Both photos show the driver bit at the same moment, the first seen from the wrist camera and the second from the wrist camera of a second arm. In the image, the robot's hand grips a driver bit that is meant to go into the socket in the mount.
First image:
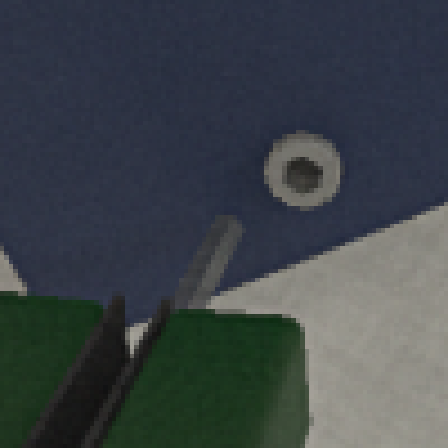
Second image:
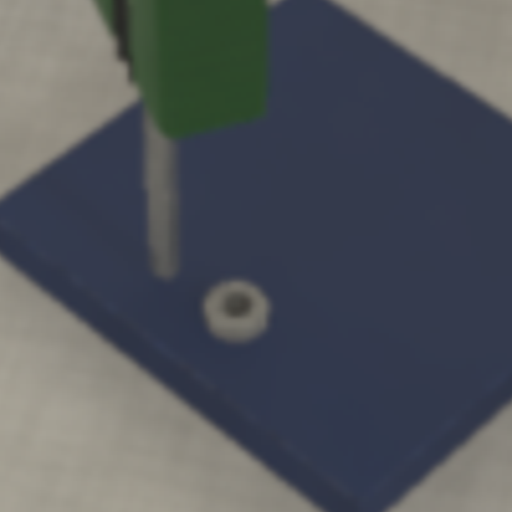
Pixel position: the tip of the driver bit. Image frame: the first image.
(227, 228)
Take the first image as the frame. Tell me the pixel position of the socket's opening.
(302, 175)
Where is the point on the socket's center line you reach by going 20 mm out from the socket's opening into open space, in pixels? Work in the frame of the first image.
(278, 257)
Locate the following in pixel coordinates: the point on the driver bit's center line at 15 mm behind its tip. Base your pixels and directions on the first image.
(196, 287)
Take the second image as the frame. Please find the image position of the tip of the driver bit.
(165, 269)
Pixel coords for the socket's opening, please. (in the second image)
(236, 304)
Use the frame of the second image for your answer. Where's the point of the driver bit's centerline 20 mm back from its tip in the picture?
(161, 154)
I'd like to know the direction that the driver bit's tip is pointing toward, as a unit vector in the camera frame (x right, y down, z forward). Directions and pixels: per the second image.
[-0.01, 0.58, 0.82]
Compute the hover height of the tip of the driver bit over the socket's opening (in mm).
0.2 mm
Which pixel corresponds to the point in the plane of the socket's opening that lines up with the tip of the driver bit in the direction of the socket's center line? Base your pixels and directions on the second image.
(165, 270)
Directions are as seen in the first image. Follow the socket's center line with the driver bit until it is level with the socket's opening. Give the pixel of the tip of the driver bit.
(227, 227)
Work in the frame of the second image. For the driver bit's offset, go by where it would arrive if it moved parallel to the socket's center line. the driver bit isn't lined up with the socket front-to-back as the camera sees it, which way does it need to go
forward, toward the camera
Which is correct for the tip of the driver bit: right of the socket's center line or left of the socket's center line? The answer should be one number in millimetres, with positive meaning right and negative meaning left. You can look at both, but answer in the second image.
-9.1
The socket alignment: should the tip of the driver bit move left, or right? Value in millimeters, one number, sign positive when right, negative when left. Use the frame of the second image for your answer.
9.1
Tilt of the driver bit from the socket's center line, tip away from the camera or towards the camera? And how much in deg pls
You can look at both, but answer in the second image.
towards, 3°
